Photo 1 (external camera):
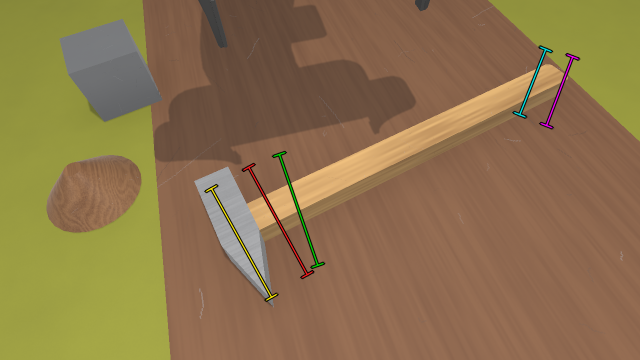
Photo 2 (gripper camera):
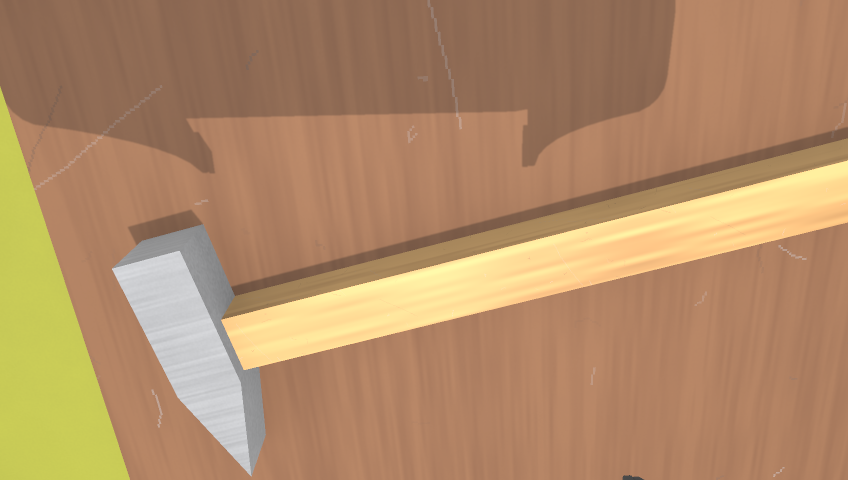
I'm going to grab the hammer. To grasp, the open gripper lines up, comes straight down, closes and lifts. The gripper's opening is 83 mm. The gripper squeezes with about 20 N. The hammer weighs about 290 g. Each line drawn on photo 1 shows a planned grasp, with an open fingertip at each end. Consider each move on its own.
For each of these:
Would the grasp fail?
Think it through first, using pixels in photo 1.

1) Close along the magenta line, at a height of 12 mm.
Open fingertips: (546, 125) and (572, 56)
Way in: clear.
The fingers overlap it by 5 mm from their tips.
They only catch its edge, so the first finger pushes it aside.
Answer: Yes.

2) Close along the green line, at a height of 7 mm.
Open fingertips: (279, 154) and (317, 265)
Way in: clear.
The fingers overlap it by 9 mm from their tips.
Width at the pads: 20 mm
Once gripped, the pads press on it about 10° from head-on.
Weight: about 290 g
Center of mass: (269, 210), 17 mm horizontally from the middle of where it's gripped
The pads can hold that.
Answer: No.

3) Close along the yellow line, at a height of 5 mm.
Open fingertips: (211, 188) and (271, 297)
Way in: a finger hits the hammer at (262, 290).
Answer: Yes.
